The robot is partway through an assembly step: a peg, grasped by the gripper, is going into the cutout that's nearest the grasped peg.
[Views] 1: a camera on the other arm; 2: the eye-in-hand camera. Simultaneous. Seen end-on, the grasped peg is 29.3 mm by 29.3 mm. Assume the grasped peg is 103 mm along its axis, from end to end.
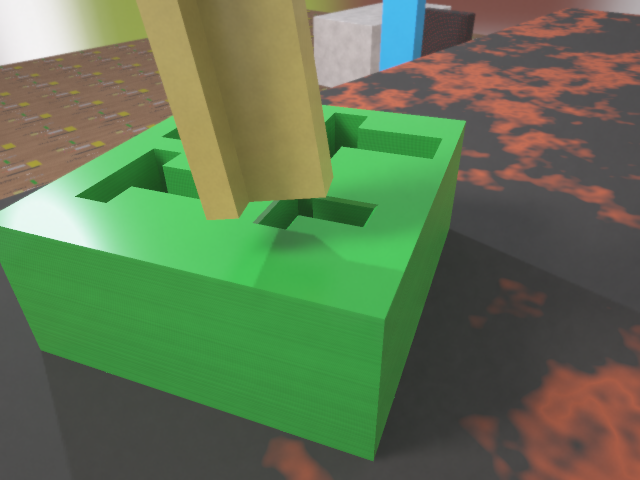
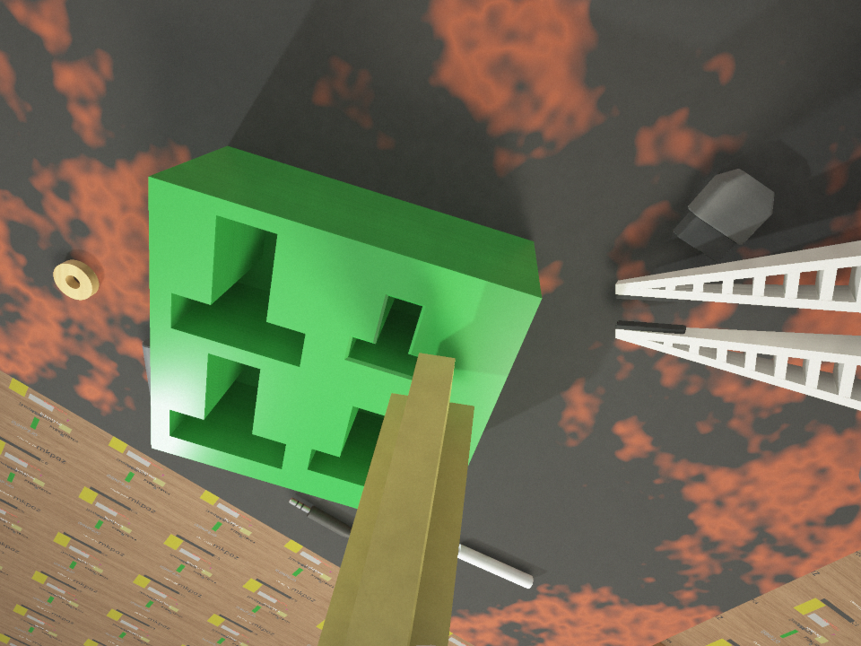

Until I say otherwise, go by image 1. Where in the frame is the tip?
(276, 190)
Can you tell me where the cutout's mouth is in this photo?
(322, 206)
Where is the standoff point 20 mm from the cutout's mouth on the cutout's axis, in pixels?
(321, 145)
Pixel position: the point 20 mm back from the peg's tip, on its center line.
(260, 117)
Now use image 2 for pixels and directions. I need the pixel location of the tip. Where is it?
(433, 387)
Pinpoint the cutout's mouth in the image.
(395, 337)
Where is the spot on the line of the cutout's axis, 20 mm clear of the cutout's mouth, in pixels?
(383, 369)
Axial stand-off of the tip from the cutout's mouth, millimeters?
13 mm
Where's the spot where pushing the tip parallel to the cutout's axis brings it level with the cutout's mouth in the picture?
(438, 365)
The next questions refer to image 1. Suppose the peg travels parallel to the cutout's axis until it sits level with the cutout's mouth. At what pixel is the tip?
(279, 232)
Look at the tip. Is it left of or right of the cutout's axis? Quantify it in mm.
left, 13 mm
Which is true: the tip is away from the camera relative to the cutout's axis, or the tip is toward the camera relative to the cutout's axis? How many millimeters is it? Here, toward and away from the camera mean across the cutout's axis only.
toward, 14 mm
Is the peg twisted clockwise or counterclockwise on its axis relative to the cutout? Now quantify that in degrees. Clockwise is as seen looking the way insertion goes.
counterclockwise, 10.6 degrees
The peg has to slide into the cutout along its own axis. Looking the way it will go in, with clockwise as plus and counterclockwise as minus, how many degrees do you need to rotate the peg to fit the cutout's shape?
+10.6°
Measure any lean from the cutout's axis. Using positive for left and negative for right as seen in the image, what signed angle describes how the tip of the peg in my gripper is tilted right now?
-8.4°
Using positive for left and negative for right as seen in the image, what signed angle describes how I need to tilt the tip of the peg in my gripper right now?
8.4°
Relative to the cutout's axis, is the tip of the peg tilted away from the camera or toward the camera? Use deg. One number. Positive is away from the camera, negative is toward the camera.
-2.8
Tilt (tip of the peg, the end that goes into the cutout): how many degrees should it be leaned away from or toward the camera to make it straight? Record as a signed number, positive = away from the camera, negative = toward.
2.8°
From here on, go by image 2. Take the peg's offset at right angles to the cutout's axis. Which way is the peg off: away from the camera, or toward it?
away
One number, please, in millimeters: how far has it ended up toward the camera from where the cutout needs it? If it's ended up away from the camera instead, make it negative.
-7 mm
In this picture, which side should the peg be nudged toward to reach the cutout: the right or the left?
It should be nudged toward the left.
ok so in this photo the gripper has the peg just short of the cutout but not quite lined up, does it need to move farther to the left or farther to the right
farther to the left
